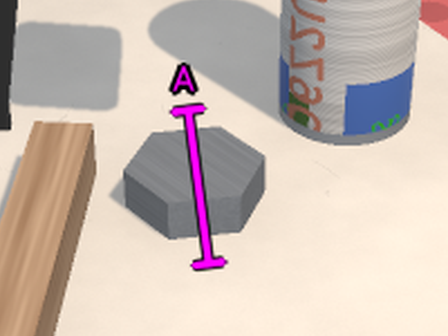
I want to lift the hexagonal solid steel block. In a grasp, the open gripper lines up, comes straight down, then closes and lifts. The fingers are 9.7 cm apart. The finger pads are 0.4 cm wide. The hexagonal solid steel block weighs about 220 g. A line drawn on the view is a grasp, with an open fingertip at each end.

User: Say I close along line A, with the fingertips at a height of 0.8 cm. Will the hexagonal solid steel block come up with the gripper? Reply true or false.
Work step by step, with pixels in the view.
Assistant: Open fingertips: (188, 110) and (208, 263)
Way in: clear.
The fingers overlap it by 0.8 cm from their tips.
Width at the pads: 4.5 cm
Once gripped, the pads press on it about 5° from head-on.
Weight: about 220 g
Center of mass: (195, 181), 0.1 cm horizontally from the middle of where it's gripped
The pads can hold that.
Answer: true
